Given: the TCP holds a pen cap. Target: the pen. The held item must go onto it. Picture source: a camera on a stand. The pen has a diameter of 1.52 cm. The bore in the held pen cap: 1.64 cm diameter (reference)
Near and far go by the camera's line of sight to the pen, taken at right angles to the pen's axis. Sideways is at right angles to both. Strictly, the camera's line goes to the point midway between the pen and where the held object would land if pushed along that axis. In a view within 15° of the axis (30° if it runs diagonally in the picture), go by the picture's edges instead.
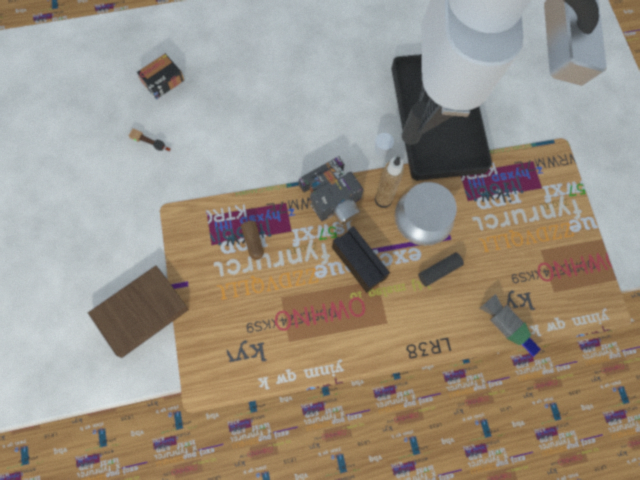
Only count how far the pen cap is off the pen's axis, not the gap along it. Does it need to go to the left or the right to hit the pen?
left

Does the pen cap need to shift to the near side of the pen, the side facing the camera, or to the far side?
near

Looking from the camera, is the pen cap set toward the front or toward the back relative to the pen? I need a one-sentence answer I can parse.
It is set toward the back.
